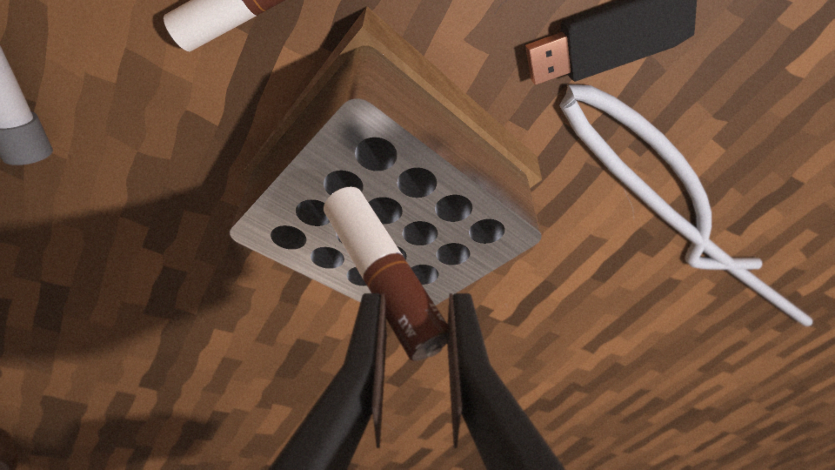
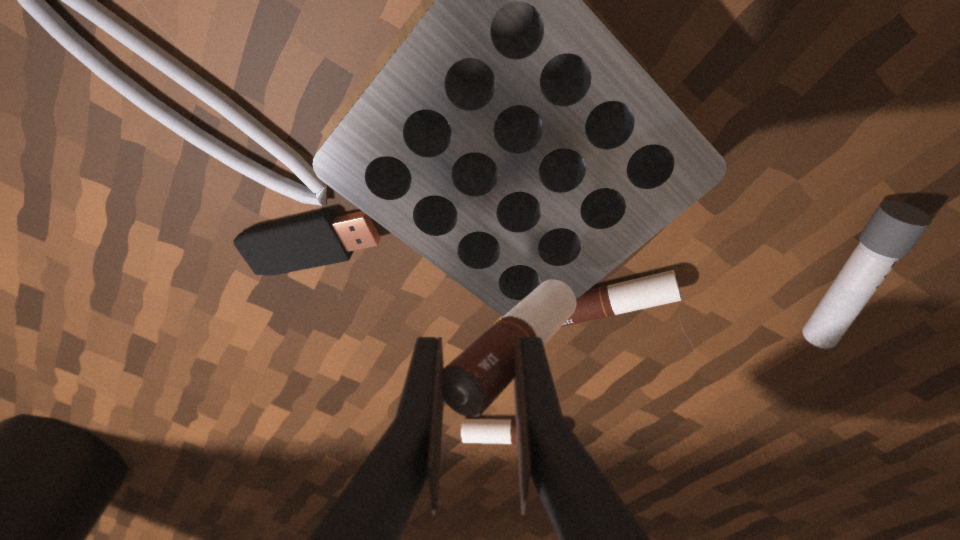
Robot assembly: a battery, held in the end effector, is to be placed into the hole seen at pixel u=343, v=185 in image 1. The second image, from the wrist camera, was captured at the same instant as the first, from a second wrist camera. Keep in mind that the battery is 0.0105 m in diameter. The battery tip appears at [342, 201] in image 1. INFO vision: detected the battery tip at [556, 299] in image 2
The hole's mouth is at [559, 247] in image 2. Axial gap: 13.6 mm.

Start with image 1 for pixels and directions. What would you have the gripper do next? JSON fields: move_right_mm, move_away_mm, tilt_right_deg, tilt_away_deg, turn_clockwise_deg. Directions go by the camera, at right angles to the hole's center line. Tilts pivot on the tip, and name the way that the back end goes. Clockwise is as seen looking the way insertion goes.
{"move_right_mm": -0.4, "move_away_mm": 7.0, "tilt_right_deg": -31, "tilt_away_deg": -1, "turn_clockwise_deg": 0}
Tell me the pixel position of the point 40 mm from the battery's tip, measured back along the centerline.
[422, 331]
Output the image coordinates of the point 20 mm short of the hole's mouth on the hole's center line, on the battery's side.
[335, 238]
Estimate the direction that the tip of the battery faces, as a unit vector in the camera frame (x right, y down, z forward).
[-0.50, -0.72, 0.48]
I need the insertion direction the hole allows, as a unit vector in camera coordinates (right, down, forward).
[0.00, -0.73, 0.68]
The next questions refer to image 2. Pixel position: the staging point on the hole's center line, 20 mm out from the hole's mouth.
[570, 290]
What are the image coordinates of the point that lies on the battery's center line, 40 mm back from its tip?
[472, 381]
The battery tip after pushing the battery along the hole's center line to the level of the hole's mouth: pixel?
[550, 269]
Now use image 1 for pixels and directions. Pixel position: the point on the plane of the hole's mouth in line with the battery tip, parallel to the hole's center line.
[347, 167]
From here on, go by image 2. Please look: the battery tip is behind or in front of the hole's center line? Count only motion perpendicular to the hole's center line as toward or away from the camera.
Behind
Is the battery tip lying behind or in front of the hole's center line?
Behind
